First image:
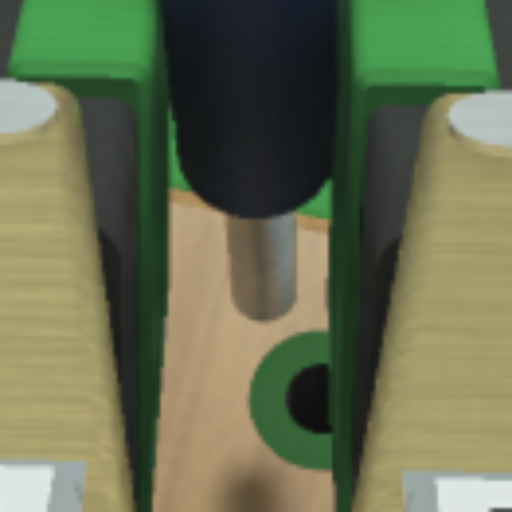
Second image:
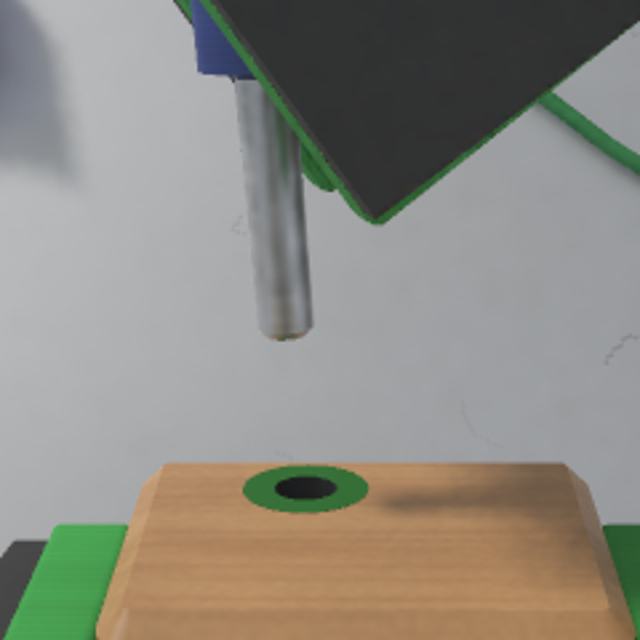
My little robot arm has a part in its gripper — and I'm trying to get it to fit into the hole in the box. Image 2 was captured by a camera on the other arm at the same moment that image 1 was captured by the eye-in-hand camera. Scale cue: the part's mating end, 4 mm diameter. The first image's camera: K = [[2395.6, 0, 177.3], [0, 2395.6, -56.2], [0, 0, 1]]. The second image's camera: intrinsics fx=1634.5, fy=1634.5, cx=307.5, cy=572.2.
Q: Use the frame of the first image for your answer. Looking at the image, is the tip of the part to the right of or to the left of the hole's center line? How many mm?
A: left, 3 mm
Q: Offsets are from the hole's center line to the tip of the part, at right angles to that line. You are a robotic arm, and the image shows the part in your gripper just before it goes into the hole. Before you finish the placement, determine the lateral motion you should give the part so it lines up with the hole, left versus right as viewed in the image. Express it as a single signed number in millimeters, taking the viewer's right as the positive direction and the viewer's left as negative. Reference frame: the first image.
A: +3 mm
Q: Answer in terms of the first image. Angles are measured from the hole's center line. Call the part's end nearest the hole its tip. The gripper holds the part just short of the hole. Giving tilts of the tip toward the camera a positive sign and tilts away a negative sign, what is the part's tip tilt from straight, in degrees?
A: +3.1°
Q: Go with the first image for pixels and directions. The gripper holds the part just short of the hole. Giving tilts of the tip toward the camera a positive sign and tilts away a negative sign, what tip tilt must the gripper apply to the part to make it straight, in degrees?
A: -3.1°
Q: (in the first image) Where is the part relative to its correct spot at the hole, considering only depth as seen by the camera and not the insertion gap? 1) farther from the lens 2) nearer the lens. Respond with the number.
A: 1
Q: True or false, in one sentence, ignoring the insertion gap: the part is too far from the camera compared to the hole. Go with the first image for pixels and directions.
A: True, it is too far from the camera.
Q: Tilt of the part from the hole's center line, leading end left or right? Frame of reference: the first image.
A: left
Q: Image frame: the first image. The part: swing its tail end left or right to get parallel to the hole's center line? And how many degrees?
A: left, 2.4 degrees
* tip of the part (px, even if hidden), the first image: [264, 295]
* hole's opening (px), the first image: [322, 398]
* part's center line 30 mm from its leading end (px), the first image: [250, 28]
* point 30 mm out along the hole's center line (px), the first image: [301, 201]
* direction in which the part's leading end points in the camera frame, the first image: [0.05, 0.56, 0.83]
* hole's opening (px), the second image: [305, 488]
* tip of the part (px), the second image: [286, 334]
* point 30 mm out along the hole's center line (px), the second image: [299, 71]
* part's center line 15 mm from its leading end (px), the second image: [267, 112]
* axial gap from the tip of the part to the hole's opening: 13 mm
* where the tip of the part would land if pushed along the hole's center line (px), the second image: [289, 505]
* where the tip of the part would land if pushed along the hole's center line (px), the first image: [276, 372]
